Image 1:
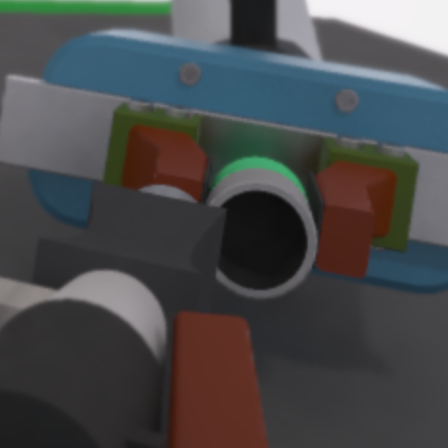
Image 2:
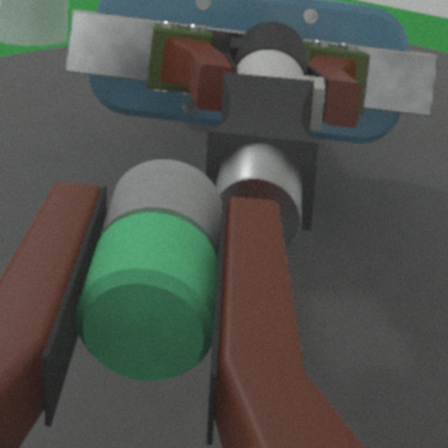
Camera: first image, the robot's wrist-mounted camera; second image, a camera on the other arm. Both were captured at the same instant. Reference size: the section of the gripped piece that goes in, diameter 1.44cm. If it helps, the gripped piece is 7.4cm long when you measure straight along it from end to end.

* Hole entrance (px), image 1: (257, 240)
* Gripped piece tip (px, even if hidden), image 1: (162, 231)
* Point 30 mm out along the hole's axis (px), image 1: (259, 298)
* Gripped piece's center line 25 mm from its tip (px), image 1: (130, 288)
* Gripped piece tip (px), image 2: (256, 217)
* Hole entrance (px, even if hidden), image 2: (167, 206)
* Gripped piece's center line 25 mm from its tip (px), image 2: (263, 142)
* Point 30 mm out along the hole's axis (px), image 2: (185, 111)
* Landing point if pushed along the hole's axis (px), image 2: (256, 220)
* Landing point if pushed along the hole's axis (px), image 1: (162, 230)
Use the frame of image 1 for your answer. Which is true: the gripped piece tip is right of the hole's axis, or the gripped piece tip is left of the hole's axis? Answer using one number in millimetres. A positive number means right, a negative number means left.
-14.1
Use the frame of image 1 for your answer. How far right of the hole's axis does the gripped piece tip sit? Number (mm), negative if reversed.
-14.1
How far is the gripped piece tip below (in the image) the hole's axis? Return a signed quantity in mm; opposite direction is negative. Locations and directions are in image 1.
-0.9
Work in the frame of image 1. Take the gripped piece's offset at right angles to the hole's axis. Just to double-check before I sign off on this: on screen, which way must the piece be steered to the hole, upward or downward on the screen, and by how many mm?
Downward, 0.9 mm
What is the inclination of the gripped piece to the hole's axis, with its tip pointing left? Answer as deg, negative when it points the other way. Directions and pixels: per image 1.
-4
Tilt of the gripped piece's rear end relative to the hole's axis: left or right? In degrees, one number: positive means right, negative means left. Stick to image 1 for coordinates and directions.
-4
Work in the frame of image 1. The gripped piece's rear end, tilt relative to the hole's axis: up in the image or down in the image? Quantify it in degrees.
4° down
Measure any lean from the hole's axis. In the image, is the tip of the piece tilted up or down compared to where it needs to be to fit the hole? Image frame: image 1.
up
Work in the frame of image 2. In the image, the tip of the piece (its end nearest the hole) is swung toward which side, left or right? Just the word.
left
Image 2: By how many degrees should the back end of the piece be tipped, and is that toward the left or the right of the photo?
4°, toward the left.
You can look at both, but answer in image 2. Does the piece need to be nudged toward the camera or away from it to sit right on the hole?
Toward it
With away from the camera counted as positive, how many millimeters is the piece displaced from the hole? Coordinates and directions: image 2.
0.8 mm
